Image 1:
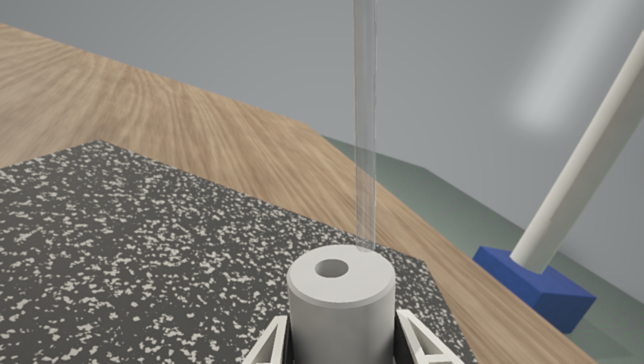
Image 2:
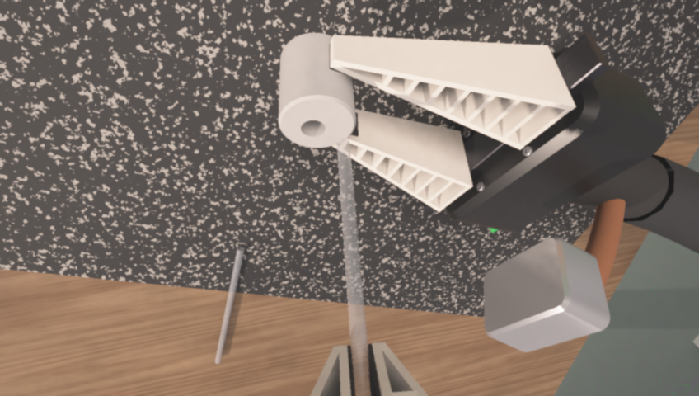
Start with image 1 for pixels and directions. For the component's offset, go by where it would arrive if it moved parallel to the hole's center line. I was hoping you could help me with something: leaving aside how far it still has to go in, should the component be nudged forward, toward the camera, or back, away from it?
back

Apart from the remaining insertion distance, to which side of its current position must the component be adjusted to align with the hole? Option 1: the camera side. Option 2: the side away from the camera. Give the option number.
2

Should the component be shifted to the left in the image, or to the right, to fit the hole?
It should be shifted to the left.
